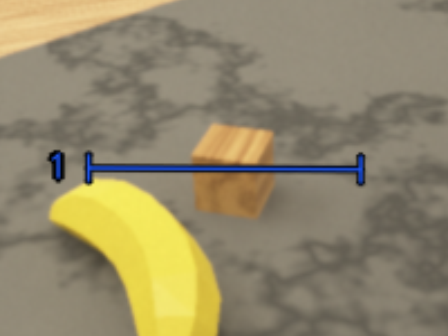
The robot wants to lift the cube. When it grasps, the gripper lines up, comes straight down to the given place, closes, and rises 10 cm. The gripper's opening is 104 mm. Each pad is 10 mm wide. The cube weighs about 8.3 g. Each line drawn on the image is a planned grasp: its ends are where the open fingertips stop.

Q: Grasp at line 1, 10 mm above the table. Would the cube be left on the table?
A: No.
